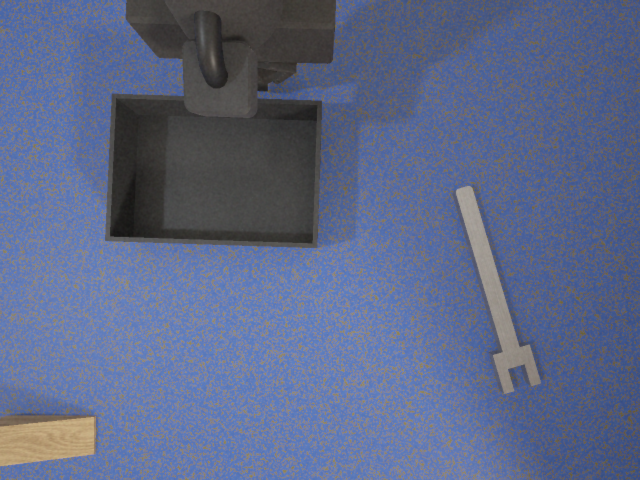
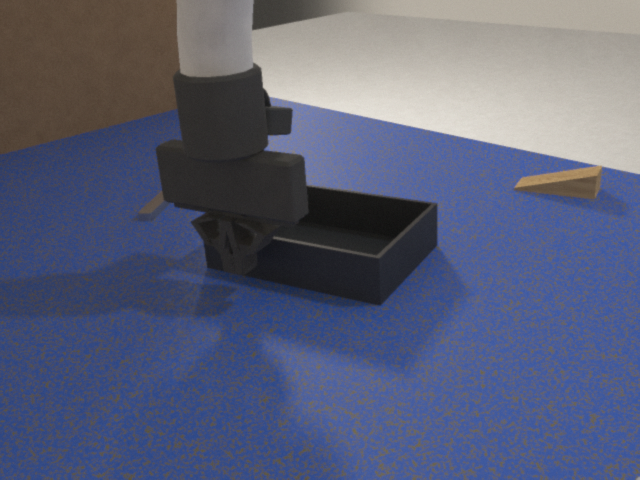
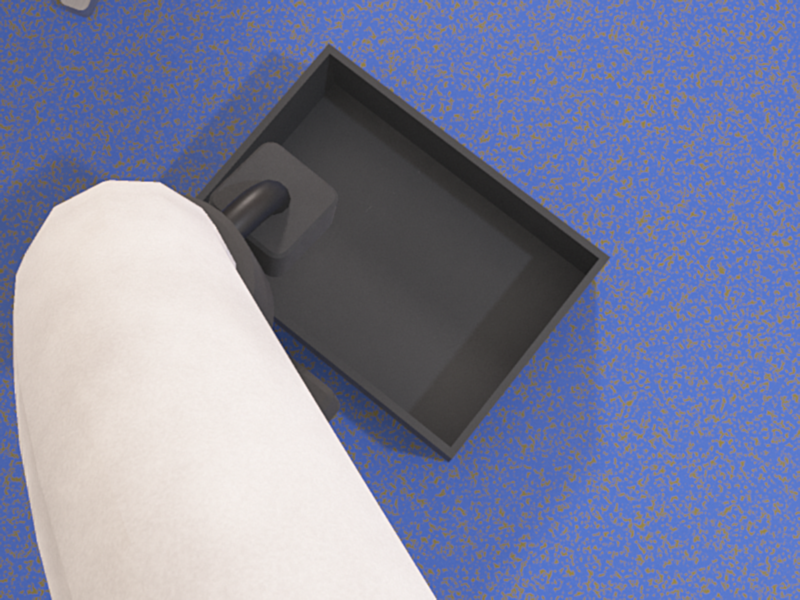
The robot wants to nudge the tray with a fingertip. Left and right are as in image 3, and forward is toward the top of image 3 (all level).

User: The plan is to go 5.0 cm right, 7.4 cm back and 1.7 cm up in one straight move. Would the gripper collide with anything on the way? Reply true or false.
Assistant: false
